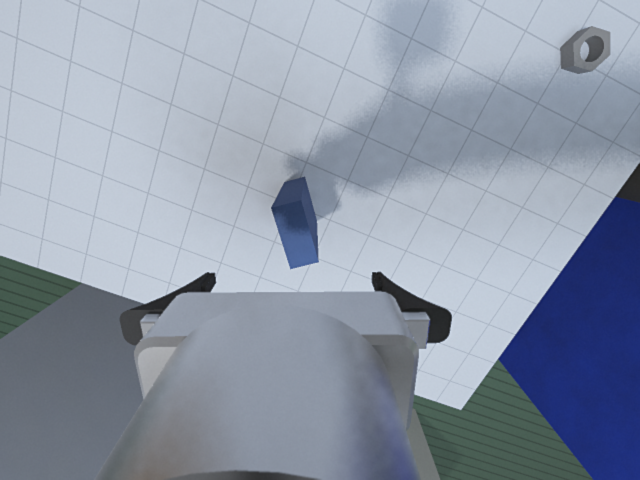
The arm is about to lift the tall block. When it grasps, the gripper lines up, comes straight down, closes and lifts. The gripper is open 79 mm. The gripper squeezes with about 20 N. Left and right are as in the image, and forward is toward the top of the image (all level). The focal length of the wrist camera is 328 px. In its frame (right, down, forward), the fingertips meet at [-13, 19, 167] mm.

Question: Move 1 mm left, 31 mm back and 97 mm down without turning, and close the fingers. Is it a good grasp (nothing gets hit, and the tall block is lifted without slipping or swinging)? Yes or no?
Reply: No

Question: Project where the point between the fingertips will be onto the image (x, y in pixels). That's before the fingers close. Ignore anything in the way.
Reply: [300, 259]
